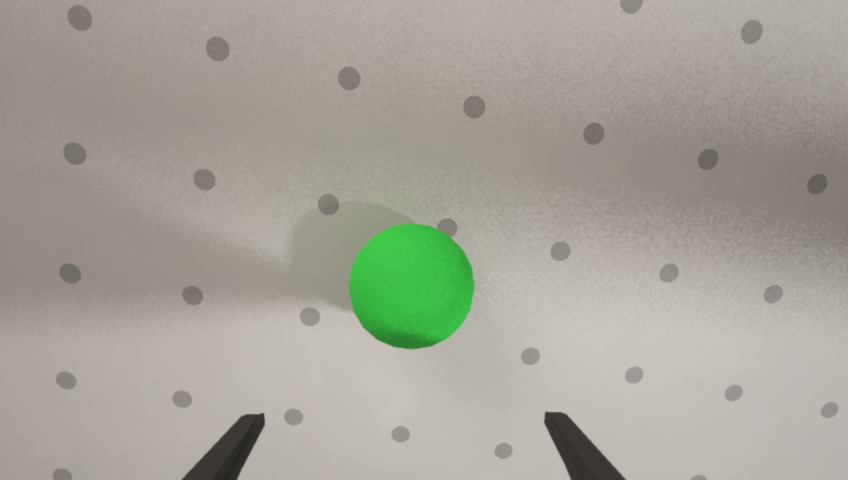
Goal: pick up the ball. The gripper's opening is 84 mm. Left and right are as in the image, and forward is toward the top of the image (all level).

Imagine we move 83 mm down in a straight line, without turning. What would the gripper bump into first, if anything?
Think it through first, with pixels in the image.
Path of the gripper's tip: (406, 417) to (407, 312)
Height above the table: 78 mm to -5 mm
After 79 mm, a finger hits the table at (493, 319).
Answer: The table
